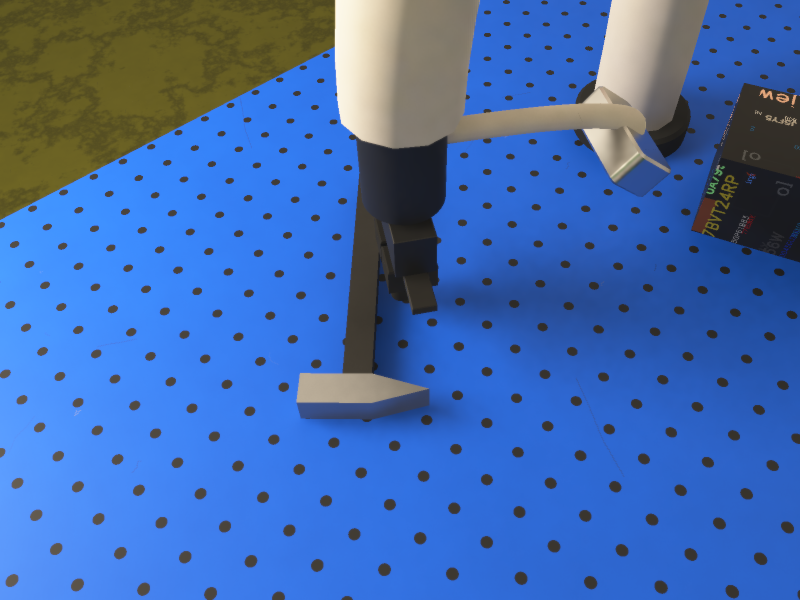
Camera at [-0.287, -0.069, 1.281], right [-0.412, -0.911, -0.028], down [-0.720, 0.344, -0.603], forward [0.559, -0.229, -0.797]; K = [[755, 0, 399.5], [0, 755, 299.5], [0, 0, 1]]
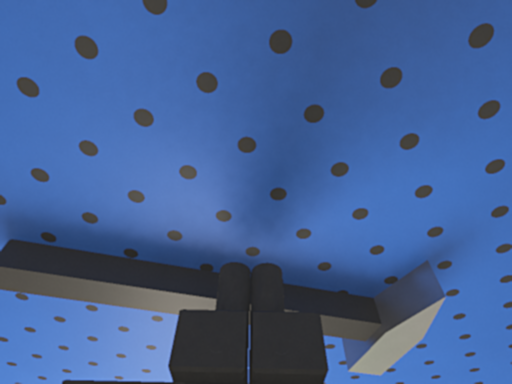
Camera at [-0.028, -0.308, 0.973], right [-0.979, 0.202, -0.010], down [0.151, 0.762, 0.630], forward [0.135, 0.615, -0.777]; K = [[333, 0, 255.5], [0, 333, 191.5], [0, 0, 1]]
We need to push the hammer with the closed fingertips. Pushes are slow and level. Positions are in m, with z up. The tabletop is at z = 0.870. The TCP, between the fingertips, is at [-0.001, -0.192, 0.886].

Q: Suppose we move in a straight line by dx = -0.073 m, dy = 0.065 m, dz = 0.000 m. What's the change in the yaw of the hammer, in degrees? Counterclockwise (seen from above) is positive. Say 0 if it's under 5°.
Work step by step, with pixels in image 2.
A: The push goes from [250, 279] to [414, 338].
In image 2, it goes mostly right.
The center of mass is at [362, 324]. Projected to the push's height, it's at [365, 336].
The push's line passes above the center of mass.
Pushing right, above the center of mass, turns it clockwise.
Answer: -32
